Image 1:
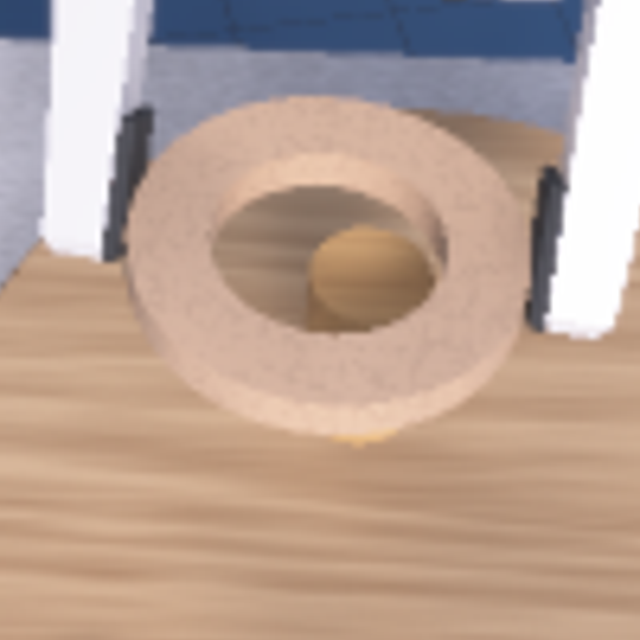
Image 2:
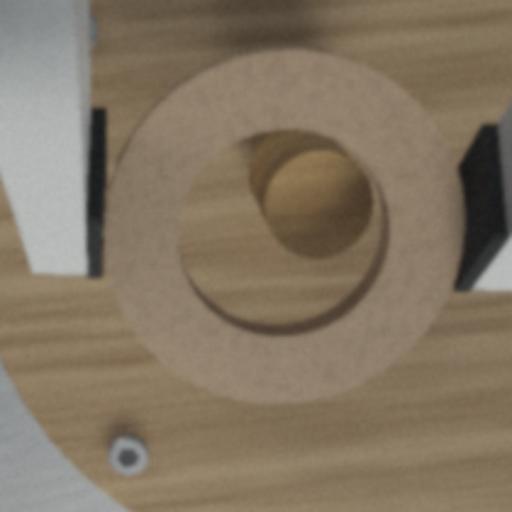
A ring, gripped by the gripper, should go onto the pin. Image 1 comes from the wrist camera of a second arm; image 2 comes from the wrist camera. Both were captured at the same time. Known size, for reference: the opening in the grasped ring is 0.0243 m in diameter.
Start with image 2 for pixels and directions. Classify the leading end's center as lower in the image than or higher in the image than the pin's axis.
Lower
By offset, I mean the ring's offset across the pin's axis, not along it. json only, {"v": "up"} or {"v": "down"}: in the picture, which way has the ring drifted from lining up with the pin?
{"v": "down"}
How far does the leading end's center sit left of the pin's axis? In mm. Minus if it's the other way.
5.0
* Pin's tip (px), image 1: [371, 275]
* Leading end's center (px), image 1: [324, 271]
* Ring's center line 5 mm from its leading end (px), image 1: [328, 240]
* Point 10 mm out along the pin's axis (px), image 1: [381, 211]
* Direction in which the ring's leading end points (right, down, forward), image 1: [-0.01, 0.69, 0.72]
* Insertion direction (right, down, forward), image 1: [-0.01, 0.69, 0.72]
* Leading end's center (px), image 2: [279, 226]
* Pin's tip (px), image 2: [319, 205]
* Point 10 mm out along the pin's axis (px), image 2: [332, 223]
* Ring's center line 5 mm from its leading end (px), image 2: [284, 236]
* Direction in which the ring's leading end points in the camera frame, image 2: [-0.01, -0.33, 0.94]
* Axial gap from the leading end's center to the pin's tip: 2.0 mm
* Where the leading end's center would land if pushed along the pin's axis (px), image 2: [277, 222]
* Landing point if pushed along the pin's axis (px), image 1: [322, 284]
